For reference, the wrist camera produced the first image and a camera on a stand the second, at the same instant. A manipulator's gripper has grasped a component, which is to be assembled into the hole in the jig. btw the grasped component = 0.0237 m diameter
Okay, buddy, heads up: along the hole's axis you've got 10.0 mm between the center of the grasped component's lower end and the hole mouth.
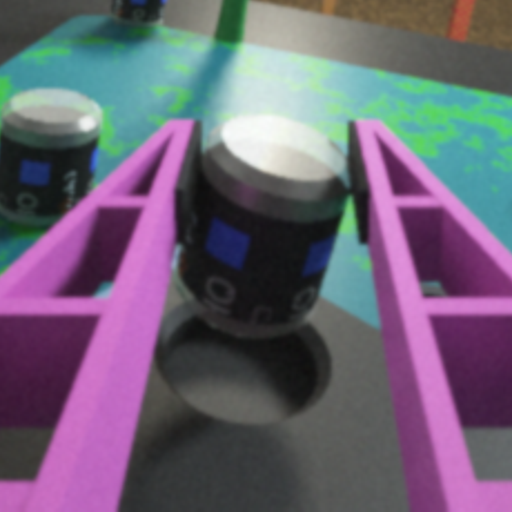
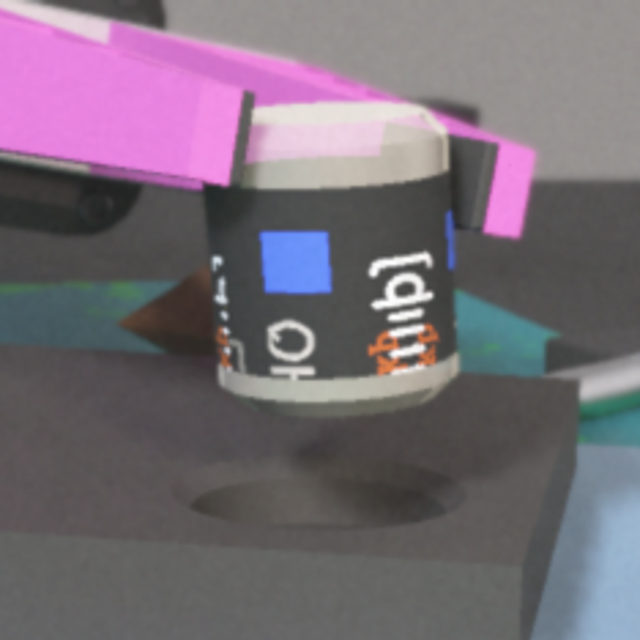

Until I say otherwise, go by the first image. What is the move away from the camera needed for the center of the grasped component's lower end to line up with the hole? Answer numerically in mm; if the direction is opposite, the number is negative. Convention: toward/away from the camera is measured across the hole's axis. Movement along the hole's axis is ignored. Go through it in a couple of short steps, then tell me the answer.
The first image: bottom at (242, 293), hole at (243, 350)
The second image: bottom at (340, 393), hole at (319, 490)
Let g be the gap along the axis, d the offset away from the first image's camera, and s the offset to the right in the first image
s ≈ -1.9 mm
In the first image it looks 8.0 mm out along the axis: 0.78 g + 0.63 d + 0.01 s = 8.0
In the second image it looks 9.7 mm out along the axis: 0.97 g - 0.24 d - 0.09 s = 9.7
Solving: g = 9.9 mm, d = 0.4 mm
Answer: -0.4
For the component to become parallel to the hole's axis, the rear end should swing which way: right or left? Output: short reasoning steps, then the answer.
Bottom at (242, 293)
20 mm back along its center line: (272, 186)
If it were straight, that would be at (263, 183)
The difference has a component of 10.0 px right
At about 6.35 px/mm, that's 10.0 / 6.35 = 1.6 mm
Its rear end leans asin(1.6 / 20) = 5° that way, so its bottom points left
Answer: Left
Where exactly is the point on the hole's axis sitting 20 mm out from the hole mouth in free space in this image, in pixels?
(264, 243)
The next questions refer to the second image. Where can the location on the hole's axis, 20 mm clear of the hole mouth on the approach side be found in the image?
(321, 292)
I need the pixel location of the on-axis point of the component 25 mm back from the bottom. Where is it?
(324, 137)
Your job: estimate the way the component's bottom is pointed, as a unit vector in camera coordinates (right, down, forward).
[0.03, 0.94, 0.35]
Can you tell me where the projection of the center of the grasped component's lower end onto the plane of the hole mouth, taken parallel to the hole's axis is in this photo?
(339, 490)
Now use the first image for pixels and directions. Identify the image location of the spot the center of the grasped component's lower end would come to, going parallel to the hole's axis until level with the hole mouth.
(232, 345)
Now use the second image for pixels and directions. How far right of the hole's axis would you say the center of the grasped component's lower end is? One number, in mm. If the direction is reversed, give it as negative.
2.0
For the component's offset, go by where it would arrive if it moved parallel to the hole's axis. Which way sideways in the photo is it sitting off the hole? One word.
right
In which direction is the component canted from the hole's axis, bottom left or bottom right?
Right
